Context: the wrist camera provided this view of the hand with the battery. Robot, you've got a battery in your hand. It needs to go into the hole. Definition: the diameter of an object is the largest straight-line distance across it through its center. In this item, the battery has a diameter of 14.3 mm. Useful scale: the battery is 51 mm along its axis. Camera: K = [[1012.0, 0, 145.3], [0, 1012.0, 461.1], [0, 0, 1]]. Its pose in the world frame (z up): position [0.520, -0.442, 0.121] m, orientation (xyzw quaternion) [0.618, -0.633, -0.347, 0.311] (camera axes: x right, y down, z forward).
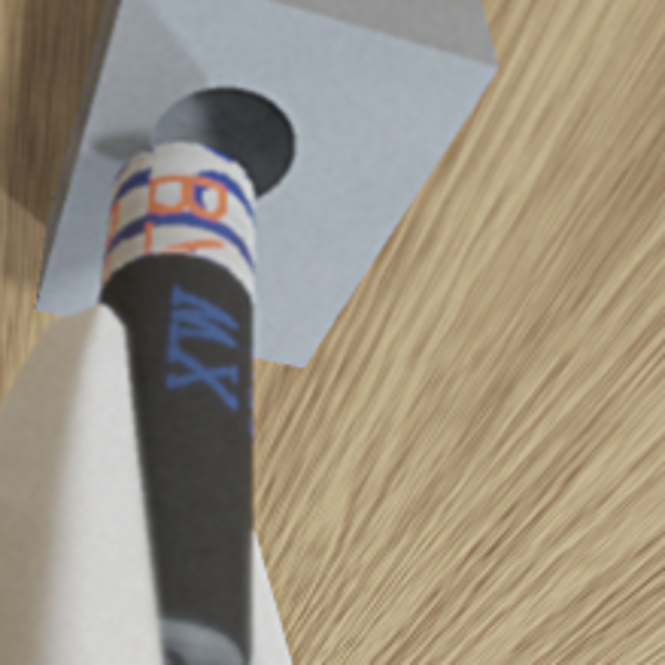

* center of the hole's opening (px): (222, 150)
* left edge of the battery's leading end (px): (111, 199)
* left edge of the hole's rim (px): (149, 151)
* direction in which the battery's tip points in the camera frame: [0.06, -0.81, 0.58]
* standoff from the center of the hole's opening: 6.6 mm
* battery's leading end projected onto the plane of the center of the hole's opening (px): (183, 156)
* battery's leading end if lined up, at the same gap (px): (223, 193)
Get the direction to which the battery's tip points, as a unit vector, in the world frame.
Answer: [-0.02, -0.03, -1.00]
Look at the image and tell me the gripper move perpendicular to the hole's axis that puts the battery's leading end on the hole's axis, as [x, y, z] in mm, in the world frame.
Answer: [0.8, -4.1, 0.0]
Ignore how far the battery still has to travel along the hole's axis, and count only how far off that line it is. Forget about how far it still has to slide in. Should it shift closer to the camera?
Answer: Yes
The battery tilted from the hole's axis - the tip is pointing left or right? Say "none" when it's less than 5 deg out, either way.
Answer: none
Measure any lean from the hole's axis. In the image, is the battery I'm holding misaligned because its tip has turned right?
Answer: Yes
